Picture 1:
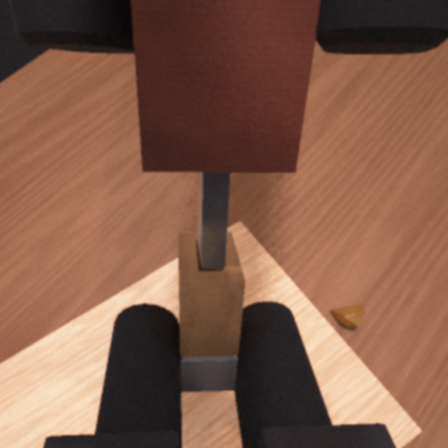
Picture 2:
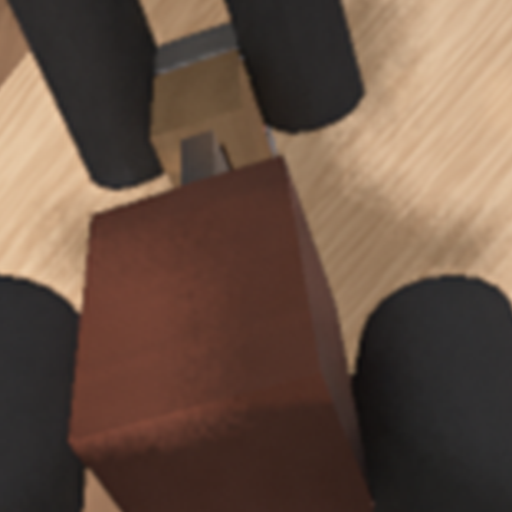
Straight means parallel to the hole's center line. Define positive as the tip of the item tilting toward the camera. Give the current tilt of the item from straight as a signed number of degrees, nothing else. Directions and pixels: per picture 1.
4

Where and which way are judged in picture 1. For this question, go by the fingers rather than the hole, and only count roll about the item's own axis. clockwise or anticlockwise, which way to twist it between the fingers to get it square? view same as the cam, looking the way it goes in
clockwise

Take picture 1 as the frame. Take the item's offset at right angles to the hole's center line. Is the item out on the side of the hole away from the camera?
No
